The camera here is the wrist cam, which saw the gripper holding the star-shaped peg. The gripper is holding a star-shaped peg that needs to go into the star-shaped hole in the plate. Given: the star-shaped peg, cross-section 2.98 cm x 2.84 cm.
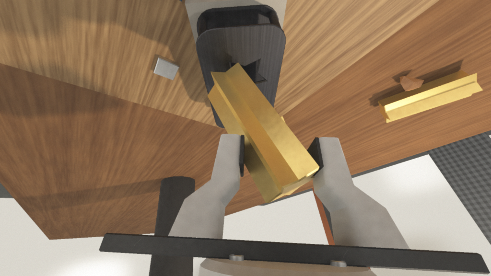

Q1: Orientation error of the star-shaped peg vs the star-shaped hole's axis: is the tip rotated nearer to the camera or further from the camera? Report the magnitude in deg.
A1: Further, 1°
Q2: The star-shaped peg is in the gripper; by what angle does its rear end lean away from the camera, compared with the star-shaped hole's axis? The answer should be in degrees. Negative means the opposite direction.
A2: -1
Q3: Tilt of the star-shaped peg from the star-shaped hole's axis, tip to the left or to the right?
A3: Left
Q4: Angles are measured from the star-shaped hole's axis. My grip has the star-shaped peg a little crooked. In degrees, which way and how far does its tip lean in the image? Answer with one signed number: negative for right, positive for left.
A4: 20°
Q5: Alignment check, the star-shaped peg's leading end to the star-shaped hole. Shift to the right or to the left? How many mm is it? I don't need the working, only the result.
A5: Right, 13 mm
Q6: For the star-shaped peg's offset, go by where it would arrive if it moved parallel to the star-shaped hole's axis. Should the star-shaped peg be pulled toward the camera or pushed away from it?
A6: pushed
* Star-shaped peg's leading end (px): (226, 82)
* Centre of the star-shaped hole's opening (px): (245, 77)
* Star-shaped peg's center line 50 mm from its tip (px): (263, 138)
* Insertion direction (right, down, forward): [-0.11, -0.86, 0.50]
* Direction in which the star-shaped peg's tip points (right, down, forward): [-0.45, -0.75, 0.48]
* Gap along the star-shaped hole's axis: 7 mm
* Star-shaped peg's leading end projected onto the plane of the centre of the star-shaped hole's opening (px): (225, 75)
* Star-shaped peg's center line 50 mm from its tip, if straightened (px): (231, 148)
